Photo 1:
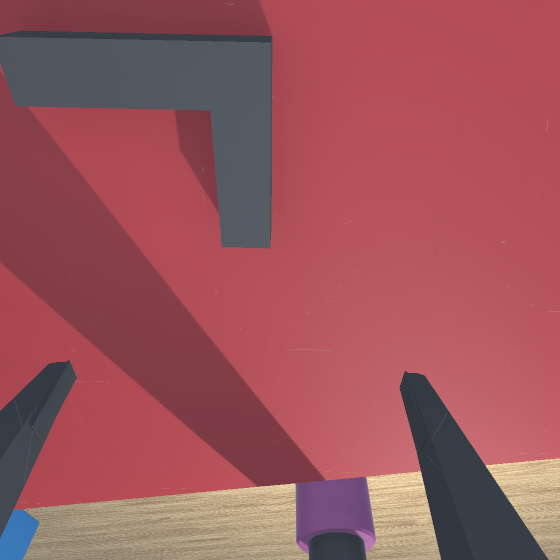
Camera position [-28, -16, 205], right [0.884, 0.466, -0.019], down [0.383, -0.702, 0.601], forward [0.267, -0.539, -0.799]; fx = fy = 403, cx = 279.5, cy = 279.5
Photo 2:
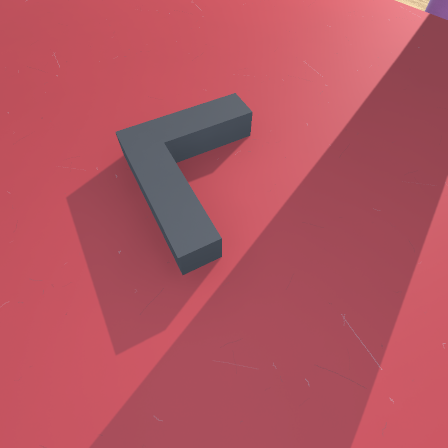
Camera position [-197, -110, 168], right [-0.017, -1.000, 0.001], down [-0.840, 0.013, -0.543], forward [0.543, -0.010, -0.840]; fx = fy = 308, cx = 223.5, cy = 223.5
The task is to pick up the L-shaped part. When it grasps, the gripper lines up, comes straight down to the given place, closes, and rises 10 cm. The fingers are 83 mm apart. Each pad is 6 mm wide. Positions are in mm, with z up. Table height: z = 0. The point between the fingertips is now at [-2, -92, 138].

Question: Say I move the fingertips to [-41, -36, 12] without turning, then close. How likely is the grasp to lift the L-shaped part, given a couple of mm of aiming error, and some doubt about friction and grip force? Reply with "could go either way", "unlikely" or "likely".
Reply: unlikely

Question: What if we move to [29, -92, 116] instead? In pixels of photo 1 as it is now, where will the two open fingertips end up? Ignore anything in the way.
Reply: [202, 345] and [463, 353]

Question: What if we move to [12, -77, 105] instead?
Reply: [176, 270] and [446, 278]
